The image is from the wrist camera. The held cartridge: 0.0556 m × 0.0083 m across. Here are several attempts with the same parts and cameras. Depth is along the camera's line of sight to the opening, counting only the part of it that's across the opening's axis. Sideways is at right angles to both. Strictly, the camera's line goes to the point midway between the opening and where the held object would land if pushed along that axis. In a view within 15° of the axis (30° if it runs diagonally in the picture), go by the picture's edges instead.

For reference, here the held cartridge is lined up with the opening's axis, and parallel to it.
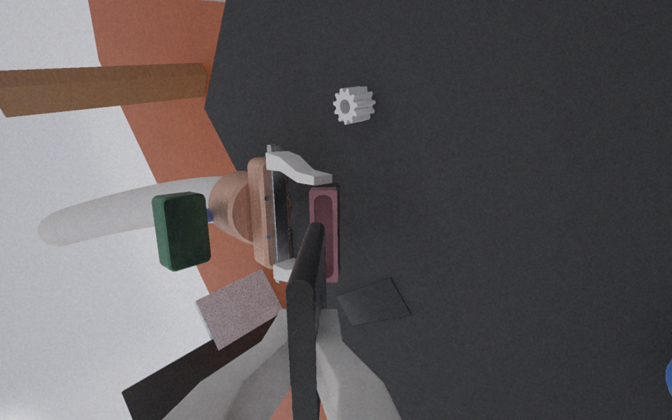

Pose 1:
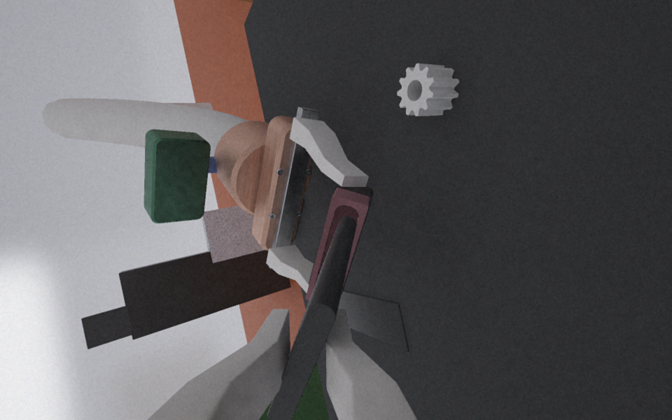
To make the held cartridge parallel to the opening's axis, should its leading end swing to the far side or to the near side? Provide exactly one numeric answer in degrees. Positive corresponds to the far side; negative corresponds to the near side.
0.3
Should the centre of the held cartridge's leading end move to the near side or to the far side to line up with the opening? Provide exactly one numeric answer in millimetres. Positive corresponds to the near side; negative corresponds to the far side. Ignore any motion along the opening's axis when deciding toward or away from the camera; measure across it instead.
-2

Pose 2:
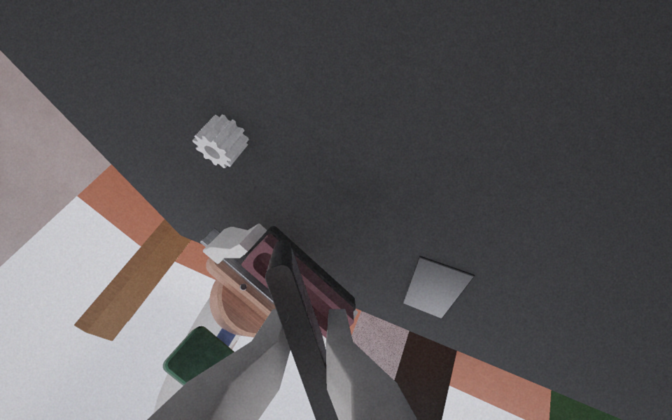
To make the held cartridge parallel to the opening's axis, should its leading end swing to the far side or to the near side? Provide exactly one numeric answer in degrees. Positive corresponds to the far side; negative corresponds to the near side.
-13.9
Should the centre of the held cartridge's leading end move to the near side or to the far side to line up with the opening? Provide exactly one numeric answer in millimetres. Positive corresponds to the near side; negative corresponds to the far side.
-5

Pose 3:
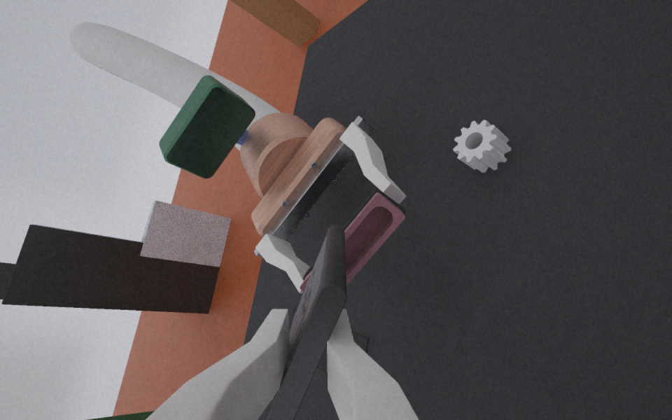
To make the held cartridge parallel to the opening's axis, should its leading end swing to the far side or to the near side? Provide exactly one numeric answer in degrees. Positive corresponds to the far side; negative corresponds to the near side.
2.8
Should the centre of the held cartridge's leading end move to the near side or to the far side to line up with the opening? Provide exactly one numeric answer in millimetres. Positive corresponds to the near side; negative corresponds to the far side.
14

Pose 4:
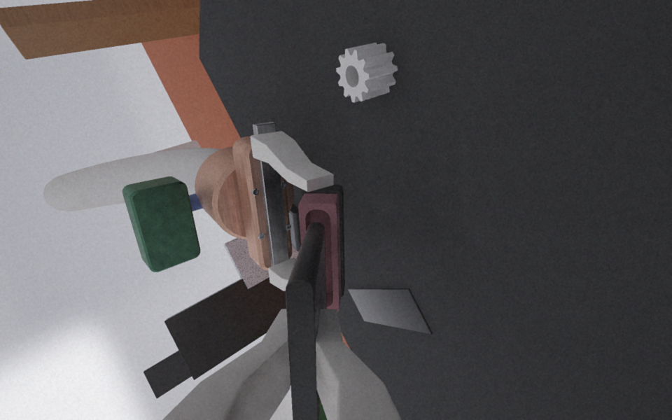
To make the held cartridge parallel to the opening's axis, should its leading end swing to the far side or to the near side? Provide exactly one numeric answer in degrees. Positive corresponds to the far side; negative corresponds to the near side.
-11.6
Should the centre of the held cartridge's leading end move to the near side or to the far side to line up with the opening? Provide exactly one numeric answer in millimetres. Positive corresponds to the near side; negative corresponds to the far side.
3
